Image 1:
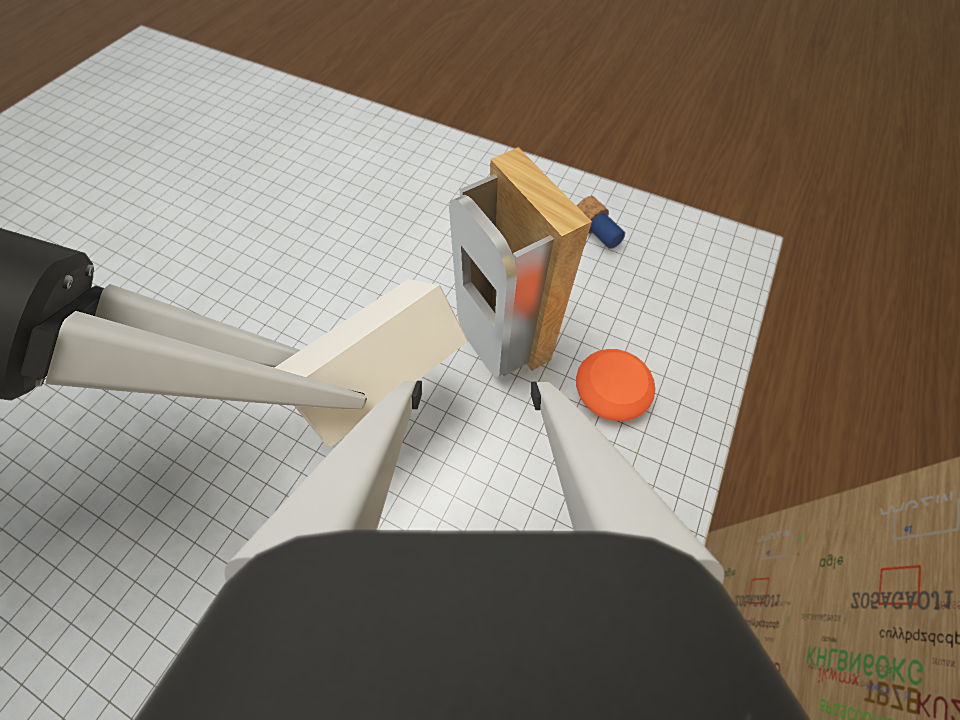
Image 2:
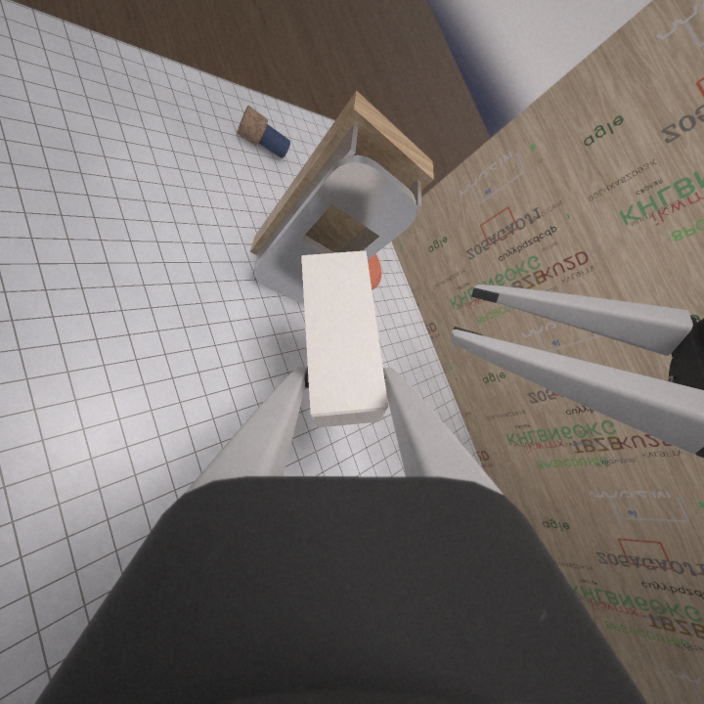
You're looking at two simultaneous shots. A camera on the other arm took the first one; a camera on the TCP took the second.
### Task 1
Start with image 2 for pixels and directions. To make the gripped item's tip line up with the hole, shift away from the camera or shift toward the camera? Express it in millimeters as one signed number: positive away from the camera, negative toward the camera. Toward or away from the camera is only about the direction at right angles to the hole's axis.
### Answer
-0.9

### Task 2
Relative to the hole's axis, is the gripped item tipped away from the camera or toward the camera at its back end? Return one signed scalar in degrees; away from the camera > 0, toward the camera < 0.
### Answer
+4
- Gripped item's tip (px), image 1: x=438, y=308
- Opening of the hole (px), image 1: x=478, y=287
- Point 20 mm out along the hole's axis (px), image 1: x=448, y=302
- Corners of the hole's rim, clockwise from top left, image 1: x=460, y=244, x=496, y=290, x=494, y=328, x=463, y=285
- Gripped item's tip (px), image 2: x=334, y=270
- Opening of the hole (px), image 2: x=339, y=238
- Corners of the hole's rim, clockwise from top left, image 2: x=332, y=203, x=379, y=236, x=345, y=265, x=300, y=239
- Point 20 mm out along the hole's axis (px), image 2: x=336, y=261
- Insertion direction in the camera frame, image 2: [0.08, -0.89, 0.44]
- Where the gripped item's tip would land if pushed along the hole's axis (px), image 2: x=338, y=238
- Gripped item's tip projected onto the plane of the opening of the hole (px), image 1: x=478, y=289
